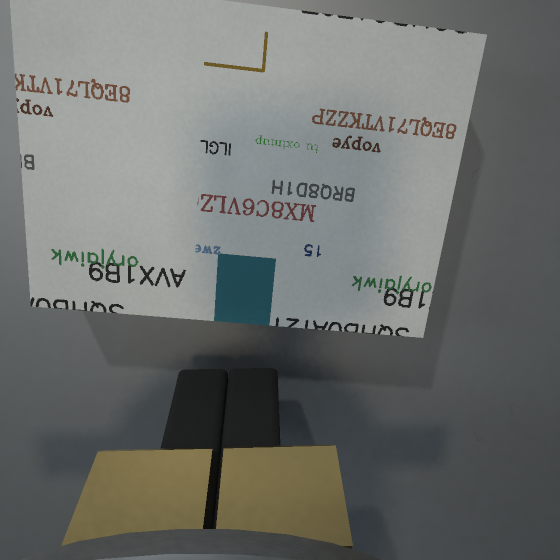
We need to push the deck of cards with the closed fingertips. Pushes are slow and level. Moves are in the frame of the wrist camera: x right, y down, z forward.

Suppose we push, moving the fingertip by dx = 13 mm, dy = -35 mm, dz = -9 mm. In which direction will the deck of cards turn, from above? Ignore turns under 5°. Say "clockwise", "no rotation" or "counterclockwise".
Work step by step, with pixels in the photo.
The push goes from (230, 395) to (278, 263).
In the photo, it goes mostly up.
The center of mass is at (245, 179).
The push's line passes right of the center of mass.
Pushing up, right of the center of mass, turns it counterclockwise.
Answer: counterclockwise

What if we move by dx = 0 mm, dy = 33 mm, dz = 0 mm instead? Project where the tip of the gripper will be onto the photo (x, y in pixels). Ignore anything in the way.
(230, 517)
